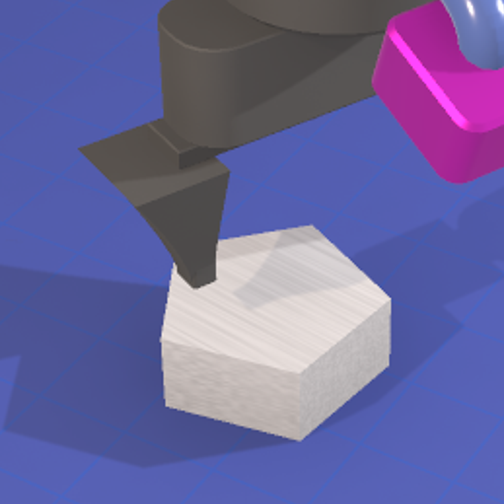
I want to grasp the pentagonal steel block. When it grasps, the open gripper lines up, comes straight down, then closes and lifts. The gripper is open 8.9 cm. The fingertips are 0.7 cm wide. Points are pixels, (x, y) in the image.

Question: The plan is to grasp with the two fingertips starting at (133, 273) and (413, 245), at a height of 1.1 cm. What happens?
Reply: It slips out as the fingers close.
